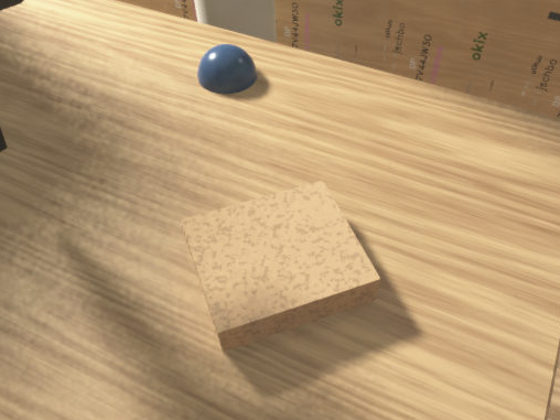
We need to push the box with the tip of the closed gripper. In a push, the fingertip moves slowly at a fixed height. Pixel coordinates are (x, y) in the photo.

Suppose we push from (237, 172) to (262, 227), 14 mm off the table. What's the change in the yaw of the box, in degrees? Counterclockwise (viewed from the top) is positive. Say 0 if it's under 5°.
0
